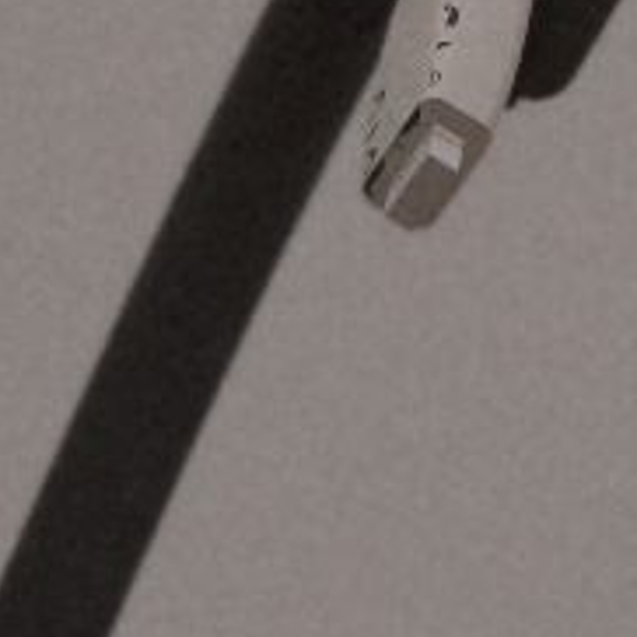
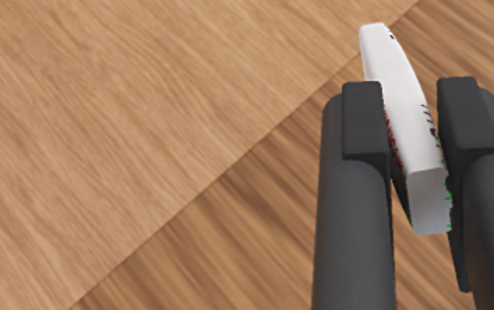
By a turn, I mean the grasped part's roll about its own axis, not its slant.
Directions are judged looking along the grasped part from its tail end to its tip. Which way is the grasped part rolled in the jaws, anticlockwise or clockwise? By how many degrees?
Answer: anticlockwise, 5°
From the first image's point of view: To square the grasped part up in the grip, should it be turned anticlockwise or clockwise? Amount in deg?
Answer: anticlockwise, 5°
